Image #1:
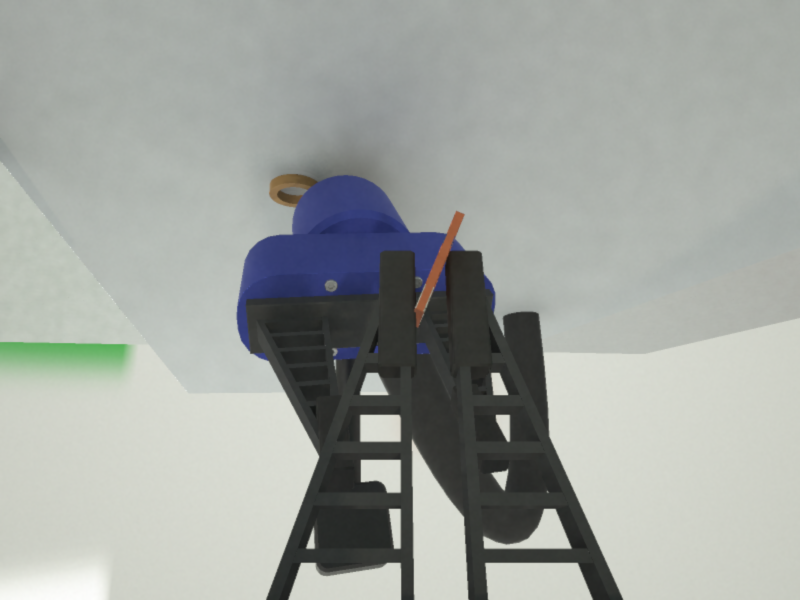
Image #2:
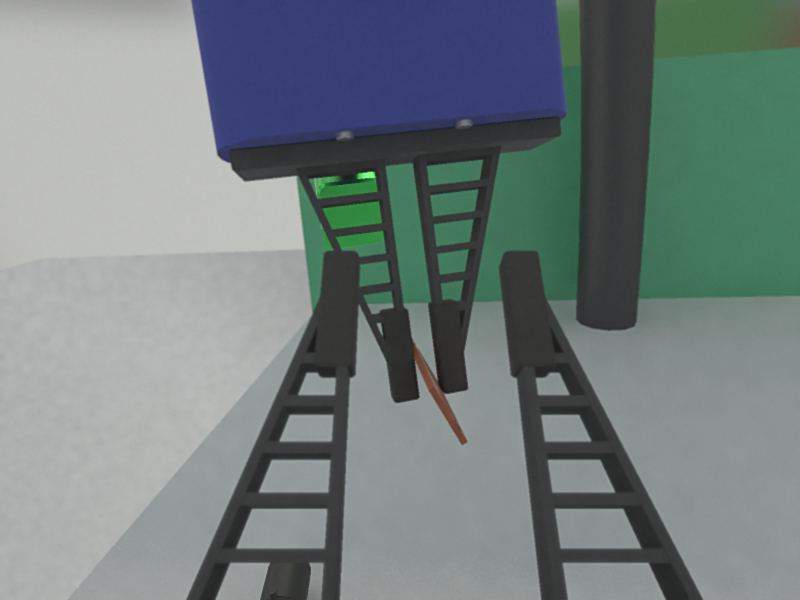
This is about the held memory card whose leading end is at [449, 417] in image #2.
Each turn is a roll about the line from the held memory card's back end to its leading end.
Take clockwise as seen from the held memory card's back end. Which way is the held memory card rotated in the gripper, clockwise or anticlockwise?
Clockwise

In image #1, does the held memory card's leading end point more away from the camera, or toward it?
Away

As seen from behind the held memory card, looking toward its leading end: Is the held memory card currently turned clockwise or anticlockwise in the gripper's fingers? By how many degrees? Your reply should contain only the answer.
Clockwise, 23 degrees

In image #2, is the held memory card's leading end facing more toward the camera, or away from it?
Toward

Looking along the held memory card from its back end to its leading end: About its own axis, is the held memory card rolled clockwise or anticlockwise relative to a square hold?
Clockwise
